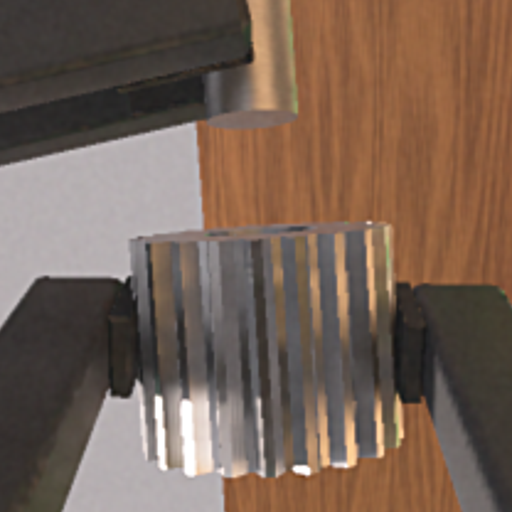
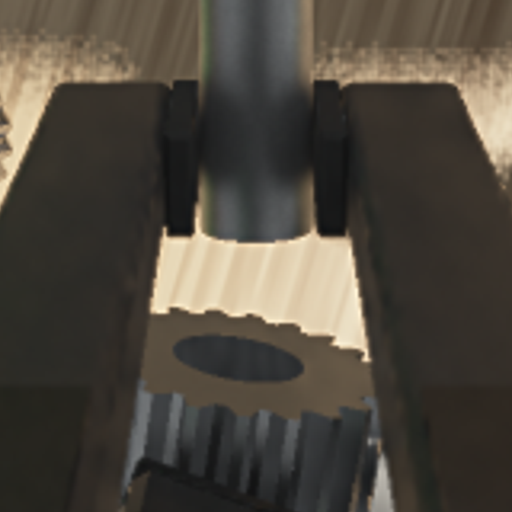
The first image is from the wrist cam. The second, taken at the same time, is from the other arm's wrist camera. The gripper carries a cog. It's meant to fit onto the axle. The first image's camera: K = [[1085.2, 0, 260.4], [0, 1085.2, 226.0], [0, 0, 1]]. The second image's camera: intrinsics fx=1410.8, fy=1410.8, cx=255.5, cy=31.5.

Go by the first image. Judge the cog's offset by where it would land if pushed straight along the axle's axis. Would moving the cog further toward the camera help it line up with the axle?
Yes
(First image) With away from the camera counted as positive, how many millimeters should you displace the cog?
-1.7 mm
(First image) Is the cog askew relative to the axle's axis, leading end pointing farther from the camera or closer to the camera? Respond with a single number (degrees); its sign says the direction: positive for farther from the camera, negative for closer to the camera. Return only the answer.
-9
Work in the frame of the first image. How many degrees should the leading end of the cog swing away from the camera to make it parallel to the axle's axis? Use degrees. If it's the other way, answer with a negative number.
+9
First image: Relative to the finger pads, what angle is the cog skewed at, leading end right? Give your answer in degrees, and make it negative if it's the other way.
-5
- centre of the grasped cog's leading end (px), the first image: (260, 231)
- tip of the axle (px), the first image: (252, 119)
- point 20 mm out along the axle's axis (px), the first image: (264, 298)
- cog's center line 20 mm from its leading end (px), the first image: (271, 407)
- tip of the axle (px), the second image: (256, 229)
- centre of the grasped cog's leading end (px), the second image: (238, 357)
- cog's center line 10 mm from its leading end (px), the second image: (222, 458)
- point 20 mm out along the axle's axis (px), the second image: (256, 435)
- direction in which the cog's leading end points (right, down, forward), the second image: [0.15, -0.98, -0.10]
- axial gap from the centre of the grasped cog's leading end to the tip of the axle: 12.4 mm
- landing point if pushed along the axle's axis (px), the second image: (238, 229)
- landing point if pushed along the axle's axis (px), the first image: (253, 122)
